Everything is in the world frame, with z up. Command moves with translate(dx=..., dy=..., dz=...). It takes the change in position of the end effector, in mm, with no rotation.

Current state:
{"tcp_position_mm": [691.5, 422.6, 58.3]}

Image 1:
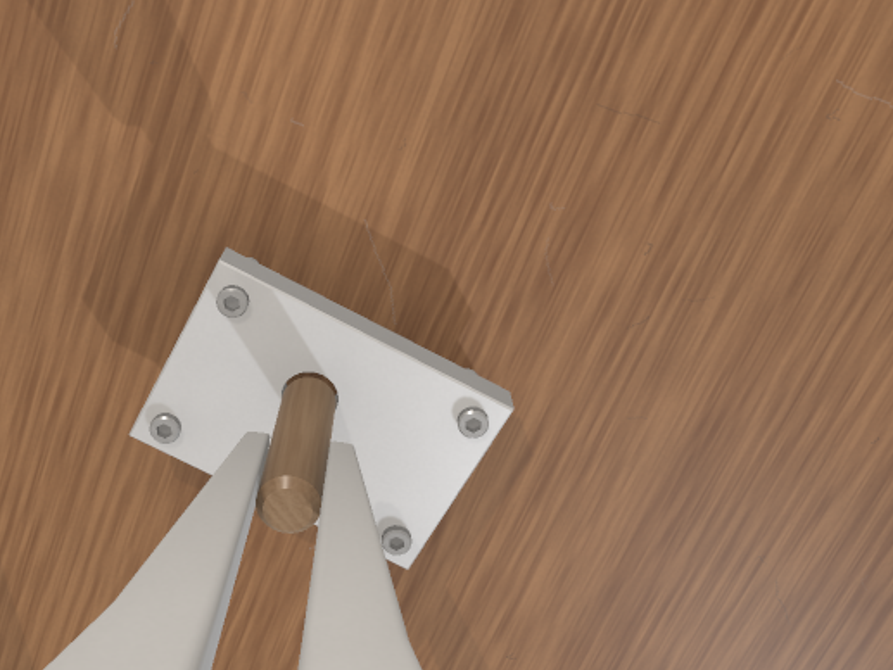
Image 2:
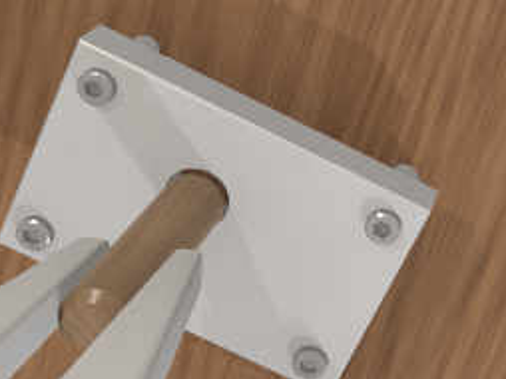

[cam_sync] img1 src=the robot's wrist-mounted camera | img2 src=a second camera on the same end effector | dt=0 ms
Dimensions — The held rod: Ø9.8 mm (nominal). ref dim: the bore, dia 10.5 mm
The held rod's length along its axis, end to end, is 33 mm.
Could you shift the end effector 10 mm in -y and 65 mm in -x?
translate(dx=-65.0, dy=-10.0, dz=0.0)
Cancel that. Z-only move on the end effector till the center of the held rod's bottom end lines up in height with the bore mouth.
translate(dx=0.0, dy=0.0, dz=-0.1)
